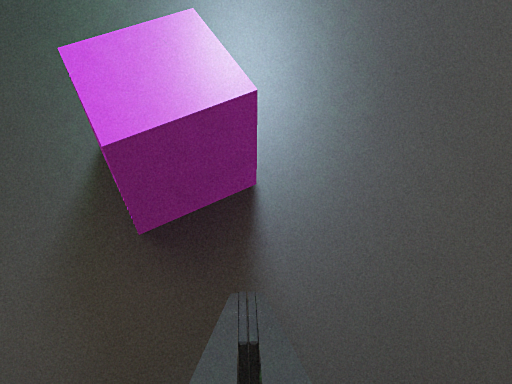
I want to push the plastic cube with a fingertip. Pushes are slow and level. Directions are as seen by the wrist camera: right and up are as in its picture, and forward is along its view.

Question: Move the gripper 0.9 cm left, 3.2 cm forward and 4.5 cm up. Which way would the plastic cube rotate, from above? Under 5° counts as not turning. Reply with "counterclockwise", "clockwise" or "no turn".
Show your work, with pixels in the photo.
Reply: The push goes from (247, 310) to (223, 162).
In the photo, it goes mostly up.
The center of mass is at (165, 121). Projected to the push's height, it's at (171, 147).
The push's line passes right of the center of mass.
Pushing up, right of the center of mass, turns it counterclockwise.
Answer: counterclockwise

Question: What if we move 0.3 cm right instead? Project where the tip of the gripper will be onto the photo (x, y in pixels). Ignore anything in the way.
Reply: (257, 310)

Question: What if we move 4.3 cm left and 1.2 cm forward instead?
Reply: (113, 300)

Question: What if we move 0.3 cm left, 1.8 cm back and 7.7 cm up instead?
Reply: (233, 20)
